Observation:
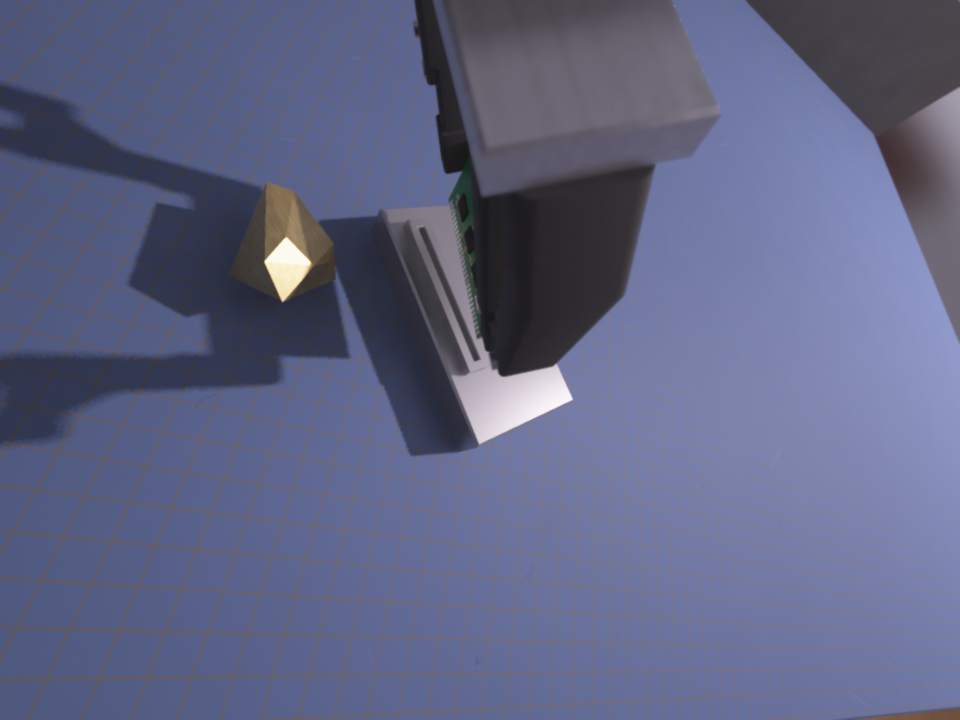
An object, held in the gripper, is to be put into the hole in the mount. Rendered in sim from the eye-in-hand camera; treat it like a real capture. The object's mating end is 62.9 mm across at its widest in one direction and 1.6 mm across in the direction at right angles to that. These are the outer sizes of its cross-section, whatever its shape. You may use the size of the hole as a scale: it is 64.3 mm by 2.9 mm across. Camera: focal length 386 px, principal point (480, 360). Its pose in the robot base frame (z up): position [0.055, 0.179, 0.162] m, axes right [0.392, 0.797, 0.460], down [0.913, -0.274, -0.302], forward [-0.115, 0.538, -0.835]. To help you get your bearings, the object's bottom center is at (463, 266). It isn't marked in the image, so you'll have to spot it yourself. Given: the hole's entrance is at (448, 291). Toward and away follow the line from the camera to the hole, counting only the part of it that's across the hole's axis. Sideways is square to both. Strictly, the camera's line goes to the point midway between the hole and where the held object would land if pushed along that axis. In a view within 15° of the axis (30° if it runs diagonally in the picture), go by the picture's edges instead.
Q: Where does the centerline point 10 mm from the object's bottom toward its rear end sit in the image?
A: (472, 254)
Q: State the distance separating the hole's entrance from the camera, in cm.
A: 17.0 cm
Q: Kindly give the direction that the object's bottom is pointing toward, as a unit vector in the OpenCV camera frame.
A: [-0.38, 0.25, 0.89]
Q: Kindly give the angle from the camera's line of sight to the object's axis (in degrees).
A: 35
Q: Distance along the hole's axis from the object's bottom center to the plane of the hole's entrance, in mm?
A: 11.4 mm
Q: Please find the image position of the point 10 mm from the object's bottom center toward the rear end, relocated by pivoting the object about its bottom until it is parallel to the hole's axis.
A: (474, 254)
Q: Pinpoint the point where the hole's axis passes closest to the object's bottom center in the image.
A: (459, 279)
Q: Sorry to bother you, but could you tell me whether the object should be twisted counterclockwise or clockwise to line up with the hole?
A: Counterclockwise
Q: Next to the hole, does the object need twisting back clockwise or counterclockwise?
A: counterclockwise
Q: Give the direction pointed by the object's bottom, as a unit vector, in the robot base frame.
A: [-0.02, 0.11, -0.99]
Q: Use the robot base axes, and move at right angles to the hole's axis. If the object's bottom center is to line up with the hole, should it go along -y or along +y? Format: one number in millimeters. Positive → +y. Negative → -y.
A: -4.3
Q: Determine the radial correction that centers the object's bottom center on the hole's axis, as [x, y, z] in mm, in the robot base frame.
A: [4.9, -4.3, 0.0]
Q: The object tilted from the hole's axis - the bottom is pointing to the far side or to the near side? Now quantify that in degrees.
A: 6 degrees to the far side
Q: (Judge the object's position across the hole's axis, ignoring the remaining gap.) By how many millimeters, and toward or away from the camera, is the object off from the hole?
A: 6.2 mm away from the camera.
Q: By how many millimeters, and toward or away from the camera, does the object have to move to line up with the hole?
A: 6.2 mm toward the camera.
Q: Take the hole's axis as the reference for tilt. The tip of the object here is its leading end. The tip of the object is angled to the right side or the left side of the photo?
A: It is angled to the right side.
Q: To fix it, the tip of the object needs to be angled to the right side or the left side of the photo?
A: It needs to be angled to the left side.
